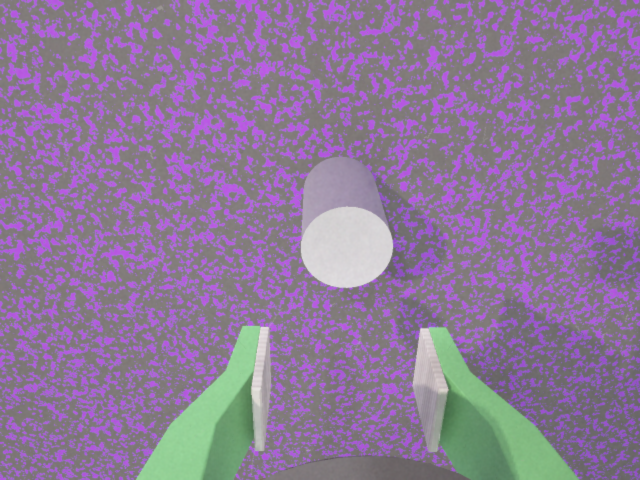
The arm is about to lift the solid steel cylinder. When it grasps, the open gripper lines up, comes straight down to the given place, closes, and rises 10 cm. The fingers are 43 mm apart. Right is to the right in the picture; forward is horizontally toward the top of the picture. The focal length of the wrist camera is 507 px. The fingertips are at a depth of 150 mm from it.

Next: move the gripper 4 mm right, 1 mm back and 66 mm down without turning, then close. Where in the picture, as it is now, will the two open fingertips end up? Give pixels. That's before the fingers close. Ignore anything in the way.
(292, 251) and (397, 252)

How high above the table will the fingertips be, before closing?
34 mm

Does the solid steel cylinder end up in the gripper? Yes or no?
Yes

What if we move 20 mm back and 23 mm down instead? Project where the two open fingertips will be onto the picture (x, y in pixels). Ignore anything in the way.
(277, 357) and (399, 358)

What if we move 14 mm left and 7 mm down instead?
(225, 342) and (366, 343)

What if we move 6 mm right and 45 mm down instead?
(294, 276) and (409, 277)

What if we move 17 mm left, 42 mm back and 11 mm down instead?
(229, 428) and (351, 429)
